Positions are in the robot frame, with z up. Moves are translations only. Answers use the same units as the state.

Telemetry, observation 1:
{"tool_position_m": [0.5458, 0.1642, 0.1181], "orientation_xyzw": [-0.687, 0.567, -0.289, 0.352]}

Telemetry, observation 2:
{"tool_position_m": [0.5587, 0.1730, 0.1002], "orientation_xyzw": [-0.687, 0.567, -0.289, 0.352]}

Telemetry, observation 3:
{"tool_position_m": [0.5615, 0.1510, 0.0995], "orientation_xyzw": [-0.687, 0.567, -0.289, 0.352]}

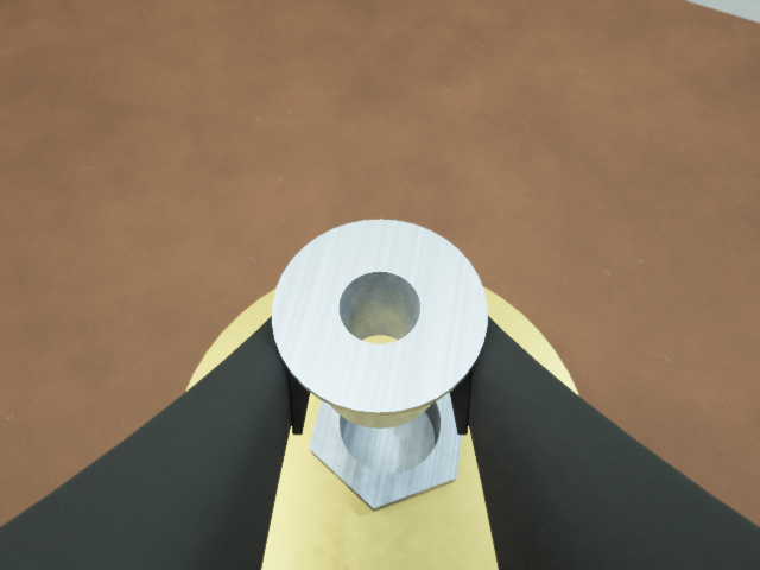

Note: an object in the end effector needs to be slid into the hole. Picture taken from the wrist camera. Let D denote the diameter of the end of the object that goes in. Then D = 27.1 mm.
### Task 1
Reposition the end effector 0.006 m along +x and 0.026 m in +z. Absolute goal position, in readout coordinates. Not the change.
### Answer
[0.5675, 0.1510, 0.1255]
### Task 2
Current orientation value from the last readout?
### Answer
[-0.687, 0.567, -0.289, 0.352]
